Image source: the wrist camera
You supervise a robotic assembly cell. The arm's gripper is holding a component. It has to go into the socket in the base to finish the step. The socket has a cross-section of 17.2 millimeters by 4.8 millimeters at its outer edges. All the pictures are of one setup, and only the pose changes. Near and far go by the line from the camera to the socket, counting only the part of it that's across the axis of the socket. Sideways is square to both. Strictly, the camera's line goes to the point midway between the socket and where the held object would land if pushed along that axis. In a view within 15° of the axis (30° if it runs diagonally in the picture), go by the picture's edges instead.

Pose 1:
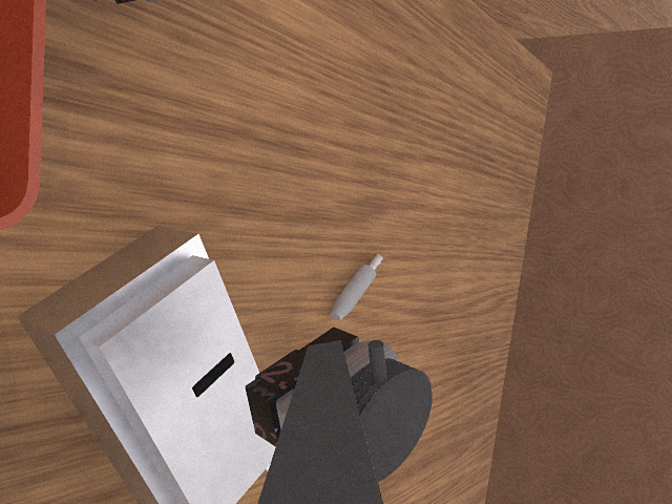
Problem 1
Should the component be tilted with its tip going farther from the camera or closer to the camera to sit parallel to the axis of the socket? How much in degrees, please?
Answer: closer, 2°
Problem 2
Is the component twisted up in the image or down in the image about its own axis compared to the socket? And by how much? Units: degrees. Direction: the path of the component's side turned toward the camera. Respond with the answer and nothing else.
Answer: up, 9°
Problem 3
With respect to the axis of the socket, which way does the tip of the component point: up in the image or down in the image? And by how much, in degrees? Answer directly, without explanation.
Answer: up, 5°
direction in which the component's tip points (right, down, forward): [-0.72, -0.21, 0.66]

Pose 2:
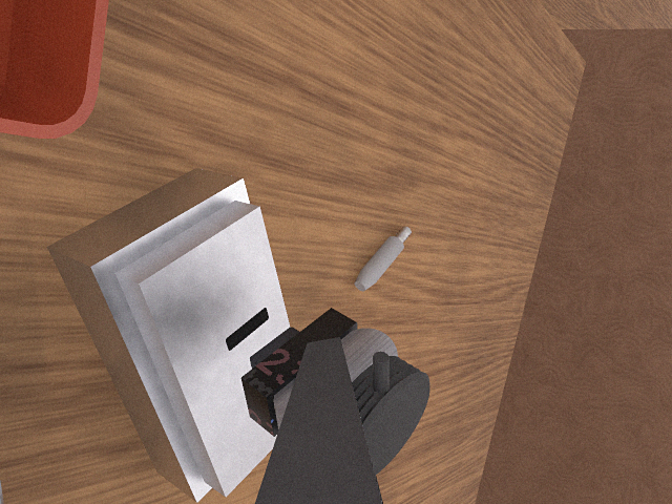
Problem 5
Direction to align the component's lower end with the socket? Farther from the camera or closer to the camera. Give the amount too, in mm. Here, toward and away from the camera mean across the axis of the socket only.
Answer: farther, 1.2 mm
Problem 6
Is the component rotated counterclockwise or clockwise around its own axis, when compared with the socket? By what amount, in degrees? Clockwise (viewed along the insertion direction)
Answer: 0°
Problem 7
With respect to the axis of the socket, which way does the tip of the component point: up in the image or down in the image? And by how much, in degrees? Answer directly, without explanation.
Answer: up, 8°
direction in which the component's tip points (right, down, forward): [-0.74, -0.37, 0.56]

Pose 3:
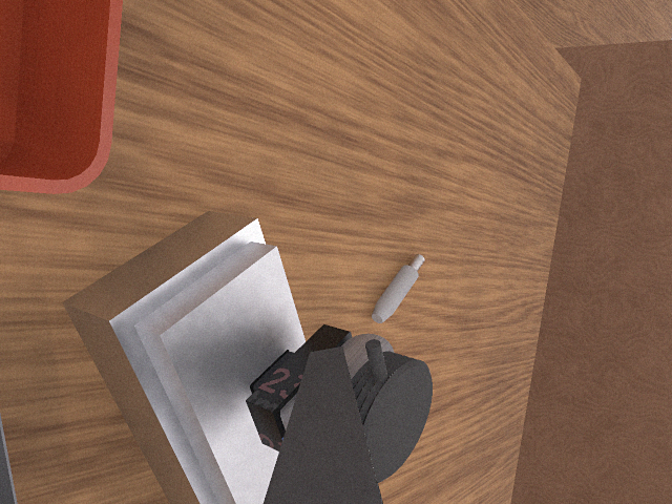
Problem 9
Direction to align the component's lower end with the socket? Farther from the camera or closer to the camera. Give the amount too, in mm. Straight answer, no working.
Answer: 0.0 mm
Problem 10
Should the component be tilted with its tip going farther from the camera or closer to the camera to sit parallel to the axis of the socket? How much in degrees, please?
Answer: 0°
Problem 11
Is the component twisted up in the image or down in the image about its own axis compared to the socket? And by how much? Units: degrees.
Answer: 0°
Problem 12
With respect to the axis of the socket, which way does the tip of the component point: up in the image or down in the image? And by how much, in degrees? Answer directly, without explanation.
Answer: 0°
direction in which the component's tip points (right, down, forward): [-0.79, -0.14, 0.60]

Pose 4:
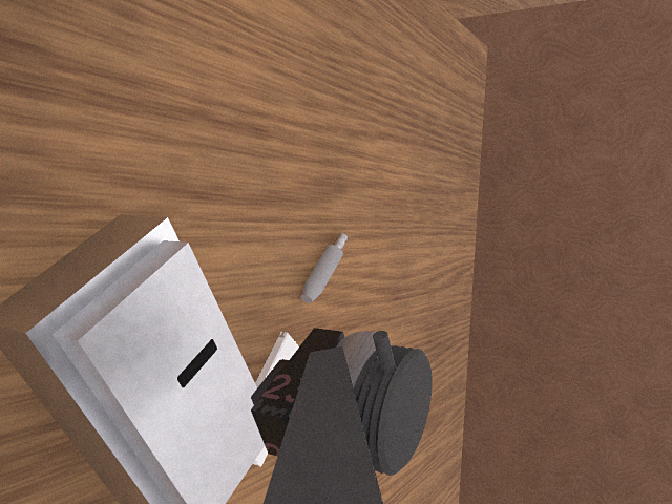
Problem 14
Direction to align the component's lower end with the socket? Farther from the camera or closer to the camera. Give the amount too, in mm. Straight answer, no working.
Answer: closer, 3.0 mm
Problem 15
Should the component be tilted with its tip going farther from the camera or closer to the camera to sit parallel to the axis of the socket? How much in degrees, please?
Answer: farther, 1°
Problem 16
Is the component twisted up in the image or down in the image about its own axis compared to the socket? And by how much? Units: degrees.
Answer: up, 4°
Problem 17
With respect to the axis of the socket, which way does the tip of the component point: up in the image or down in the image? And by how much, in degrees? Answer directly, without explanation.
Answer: down, 2°
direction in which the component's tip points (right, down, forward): [-0.87, -0.04, 0.50]

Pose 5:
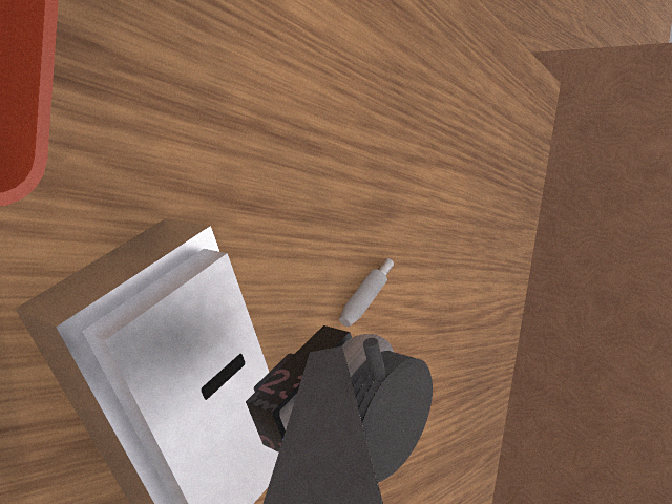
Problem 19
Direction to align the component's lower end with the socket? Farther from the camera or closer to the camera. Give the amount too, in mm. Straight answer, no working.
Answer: closer, 3.7 mm
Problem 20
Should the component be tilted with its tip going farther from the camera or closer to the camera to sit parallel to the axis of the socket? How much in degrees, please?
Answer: closer, 1°
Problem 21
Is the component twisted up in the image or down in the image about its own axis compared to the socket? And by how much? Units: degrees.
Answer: 0°
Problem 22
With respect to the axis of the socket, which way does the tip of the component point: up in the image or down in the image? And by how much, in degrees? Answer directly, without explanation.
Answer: down, 1°
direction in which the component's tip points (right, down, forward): [-0.78, -0.12, 0.62]

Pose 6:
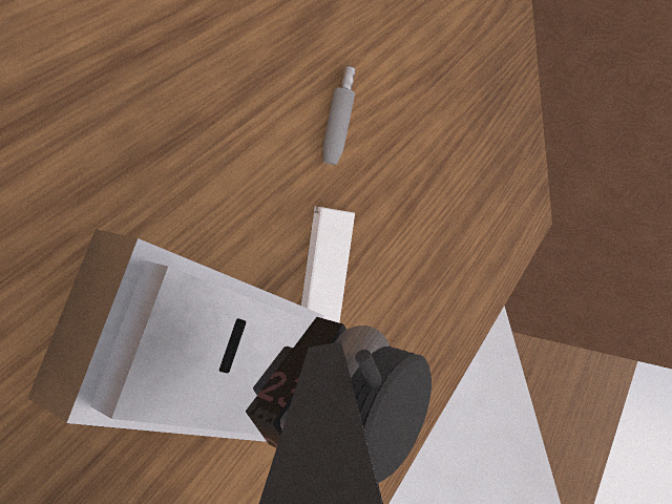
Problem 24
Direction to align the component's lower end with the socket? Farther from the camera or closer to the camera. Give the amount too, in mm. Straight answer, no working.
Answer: farther, 2.1 mm
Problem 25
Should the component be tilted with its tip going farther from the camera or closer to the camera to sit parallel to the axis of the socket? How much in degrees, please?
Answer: farther, 1°
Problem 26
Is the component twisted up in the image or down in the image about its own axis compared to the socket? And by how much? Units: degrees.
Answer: up, 30°
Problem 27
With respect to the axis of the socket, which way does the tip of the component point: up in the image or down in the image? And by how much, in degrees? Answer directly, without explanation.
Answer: 0°
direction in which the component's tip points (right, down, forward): [-0.79, -0.15, 0.59]

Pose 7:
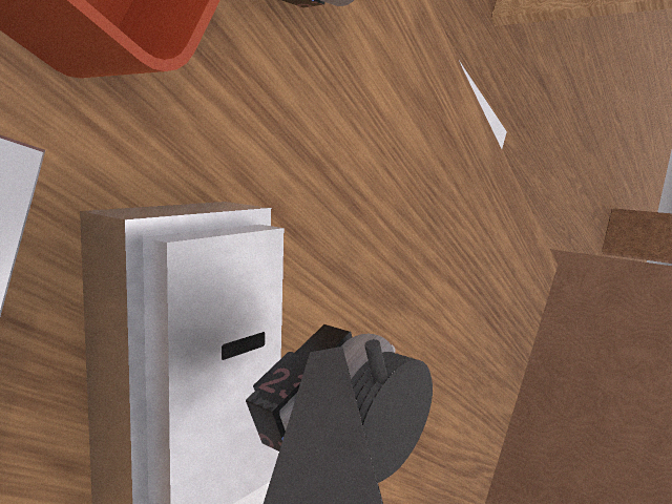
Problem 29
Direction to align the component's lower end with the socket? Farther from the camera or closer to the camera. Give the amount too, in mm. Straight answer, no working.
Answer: closer, 5.0 mm
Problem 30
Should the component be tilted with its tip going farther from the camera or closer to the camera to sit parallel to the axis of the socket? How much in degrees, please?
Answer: 0°
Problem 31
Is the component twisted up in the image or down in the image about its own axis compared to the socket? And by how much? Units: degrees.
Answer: down, 23°
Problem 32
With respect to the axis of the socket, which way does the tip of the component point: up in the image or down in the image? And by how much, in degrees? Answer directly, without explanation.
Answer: 0°
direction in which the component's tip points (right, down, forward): [-0.78, -0.14, 0.61]

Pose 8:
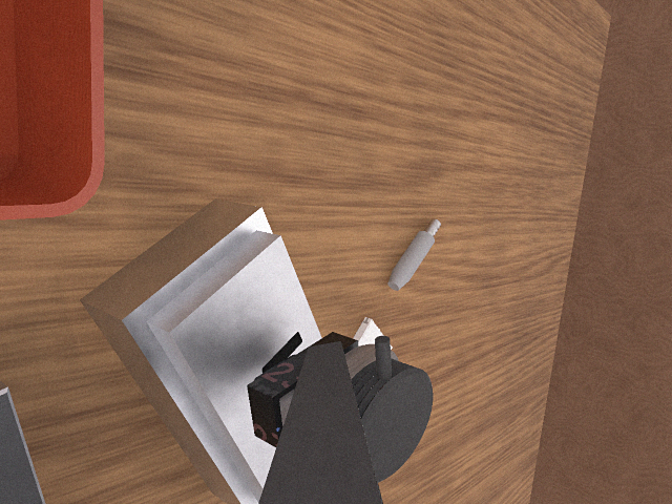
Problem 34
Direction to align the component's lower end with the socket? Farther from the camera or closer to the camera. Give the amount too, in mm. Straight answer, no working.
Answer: farther, 4.2 mm
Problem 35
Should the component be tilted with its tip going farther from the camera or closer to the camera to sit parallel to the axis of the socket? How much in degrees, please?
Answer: 0°
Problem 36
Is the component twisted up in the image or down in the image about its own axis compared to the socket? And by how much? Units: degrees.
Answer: up, 18°
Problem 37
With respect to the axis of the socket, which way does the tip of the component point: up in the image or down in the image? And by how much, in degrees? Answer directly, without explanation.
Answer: 0°
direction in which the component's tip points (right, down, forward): [-0.75, -0.17, 0.63]
